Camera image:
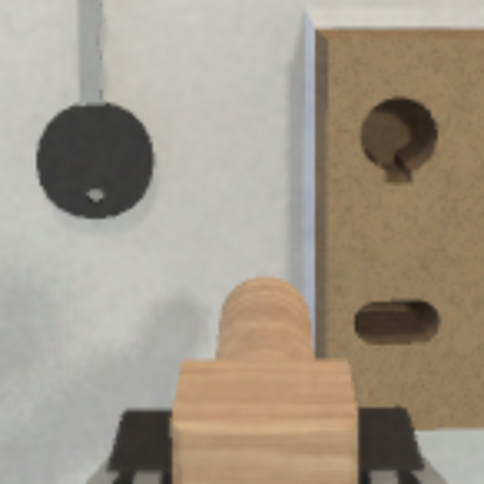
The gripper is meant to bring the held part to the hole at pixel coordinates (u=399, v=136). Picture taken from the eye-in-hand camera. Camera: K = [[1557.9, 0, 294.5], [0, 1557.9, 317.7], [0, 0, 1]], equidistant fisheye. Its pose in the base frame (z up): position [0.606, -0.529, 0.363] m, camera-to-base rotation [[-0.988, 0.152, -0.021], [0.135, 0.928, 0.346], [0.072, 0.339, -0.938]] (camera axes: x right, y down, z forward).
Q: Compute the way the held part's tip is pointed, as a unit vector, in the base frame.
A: [-0.04, 0.10, -0.99]

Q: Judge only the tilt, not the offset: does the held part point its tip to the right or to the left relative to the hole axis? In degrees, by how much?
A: right, 3°

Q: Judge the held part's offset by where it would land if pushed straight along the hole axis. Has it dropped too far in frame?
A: Yes

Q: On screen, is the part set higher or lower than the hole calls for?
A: lower

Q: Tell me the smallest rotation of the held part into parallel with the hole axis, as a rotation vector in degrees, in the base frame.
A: [-1, -3, 0]

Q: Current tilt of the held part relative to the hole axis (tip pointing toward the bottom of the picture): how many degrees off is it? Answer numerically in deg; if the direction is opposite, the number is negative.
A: 1

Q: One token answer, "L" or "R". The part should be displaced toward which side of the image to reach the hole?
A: R

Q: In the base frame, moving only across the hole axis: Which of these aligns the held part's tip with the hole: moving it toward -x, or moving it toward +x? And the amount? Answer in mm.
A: -x, 33.7 mm

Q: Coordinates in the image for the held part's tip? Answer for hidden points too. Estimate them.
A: [265, 320]

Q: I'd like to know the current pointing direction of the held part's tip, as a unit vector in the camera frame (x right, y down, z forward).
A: [-0.02, -0.25, 0.97]

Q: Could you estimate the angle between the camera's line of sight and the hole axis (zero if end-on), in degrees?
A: 12°

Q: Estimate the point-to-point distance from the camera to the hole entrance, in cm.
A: 31.7 cm

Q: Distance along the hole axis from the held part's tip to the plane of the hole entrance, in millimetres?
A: Unclear from nearly end-on: roughly 59 to 92 mm. A look from the side would settle it.

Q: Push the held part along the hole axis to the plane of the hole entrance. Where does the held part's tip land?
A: [242, 211]

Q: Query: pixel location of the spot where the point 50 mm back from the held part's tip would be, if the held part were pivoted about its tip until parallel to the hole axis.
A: [287, 429]
